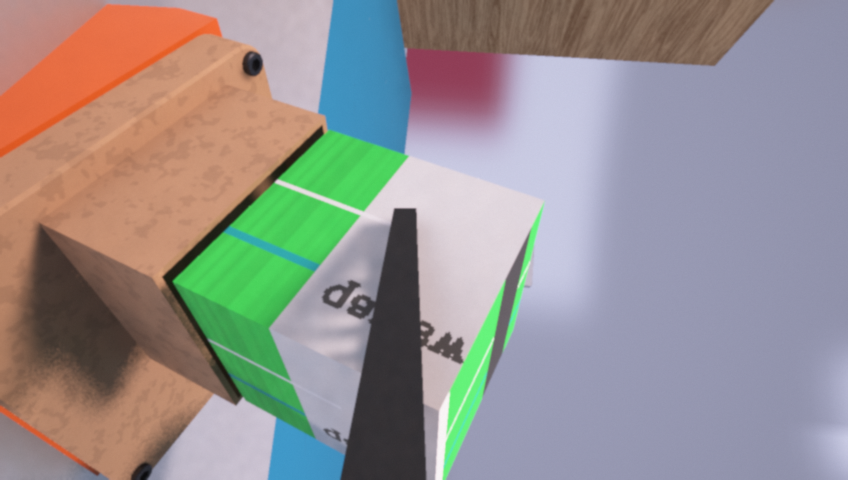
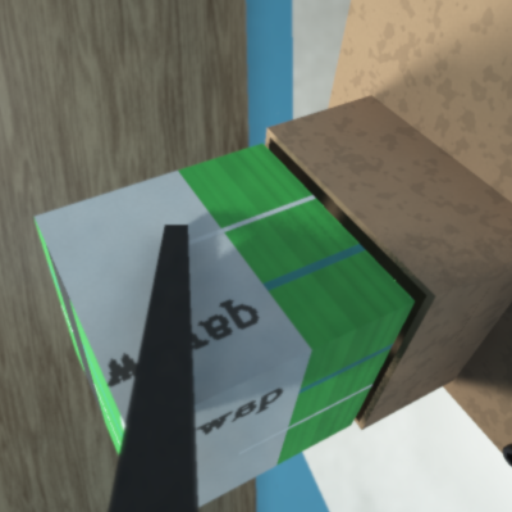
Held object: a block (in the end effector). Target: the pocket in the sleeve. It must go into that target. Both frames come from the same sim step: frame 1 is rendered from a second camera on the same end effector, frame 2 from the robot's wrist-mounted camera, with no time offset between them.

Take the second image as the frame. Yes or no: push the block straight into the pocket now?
Yes. It's lined up and straight, so slide it straight in.

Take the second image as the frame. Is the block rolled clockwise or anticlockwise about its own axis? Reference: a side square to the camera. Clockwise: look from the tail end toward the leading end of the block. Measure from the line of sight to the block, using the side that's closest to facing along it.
anticlockwise

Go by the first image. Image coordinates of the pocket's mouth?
(279, 265)

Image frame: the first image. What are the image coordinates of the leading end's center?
(285, 269)

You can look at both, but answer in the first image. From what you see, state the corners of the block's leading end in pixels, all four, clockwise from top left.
(172, 281), (328, 129), (351, 262), (245, 400)

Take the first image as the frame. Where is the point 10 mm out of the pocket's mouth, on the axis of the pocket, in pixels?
(311, 279)

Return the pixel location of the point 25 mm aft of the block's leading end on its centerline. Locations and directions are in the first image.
(370, 306)

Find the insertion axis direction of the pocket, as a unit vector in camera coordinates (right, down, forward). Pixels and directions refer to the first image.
[-0.89, -0.34, 0.30]

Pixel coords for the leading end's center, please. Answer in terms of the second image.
(308, 288)

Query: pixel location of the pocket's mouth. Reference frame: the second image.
(316, 284)

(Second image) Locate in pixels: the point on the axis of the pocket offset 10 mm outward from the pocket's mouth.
(281, 298)

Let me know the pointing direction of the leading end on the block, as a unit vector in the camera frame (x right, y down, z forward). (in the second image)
[0.89, -0.34, 0.30]

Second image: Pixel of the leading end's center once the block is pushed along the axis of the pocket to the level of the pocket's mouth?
(316, 285)

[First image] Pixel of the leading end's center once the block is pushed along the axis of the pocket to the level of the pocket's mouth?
(278, 266)
